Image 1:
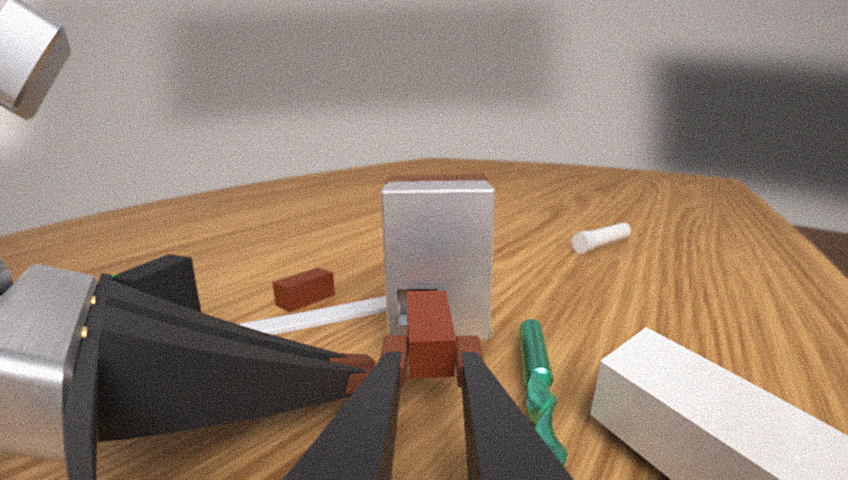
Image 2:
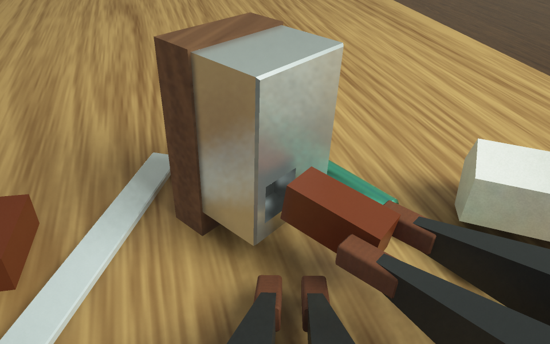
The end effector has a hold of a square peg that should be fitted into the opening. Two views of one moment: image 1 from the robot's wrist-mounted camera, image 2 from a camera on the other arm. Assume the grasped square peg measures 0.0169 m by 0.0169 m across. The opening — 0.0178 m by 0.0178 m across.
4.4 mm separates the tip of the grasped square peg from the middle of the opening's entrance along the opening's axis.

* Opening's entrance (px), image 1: (417, 307)
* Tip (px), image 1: (426, 307)
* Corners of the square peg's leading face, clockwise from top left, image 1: (406, 291), (445, 290), (444, 323), (407, 324)
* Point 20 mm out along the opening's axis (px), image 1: (415, 326)
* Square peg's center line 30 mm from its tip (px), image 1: (430, 346)
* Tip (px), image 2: (295, 192)
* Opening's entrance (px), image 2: (280, 195)
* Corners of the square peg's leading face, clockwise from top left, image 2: (286, 185), (311, 166), (304, 198), (280, 218)
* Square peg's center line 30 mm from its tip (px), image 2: (362, 231)
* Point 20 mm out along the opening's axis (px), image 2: (321, 218)
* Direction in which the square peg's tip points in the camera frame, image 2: [-0.79, -0.45, 0.41]
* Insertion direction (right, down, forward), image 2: [-0.75, -0.40, 0.52]
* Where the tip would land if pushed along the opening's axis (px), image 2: (287, 187)
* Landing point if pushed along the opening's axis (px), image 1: (426, 303)
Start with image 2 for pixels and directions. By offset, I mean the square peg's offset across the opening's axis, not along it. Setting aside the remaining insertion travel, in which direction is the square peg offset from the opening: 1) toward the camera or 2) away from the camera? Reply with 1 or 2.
2
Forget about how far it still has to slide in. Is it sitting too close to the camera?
No
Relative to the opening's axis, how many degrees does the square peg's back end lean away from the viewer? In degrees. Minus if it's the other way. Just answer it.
7.4
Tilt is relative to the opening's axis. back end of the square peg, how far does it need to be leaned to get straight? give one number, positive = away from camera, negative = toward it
-7.4°
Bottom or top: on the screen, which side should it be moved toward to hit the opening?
bottom
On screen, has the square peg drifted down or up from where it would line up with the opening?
Up
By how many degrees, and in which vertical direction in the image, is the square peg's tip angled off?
1.5° up
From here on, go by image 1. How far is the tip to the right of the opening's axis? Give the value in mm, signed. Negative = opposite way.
4.0
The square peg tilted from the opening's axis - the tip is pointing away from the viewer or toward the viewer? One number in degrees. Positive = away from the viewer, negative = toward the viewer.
-5.9
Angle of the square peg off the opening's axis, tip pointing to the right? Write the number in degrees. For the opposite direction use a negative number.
-4.7
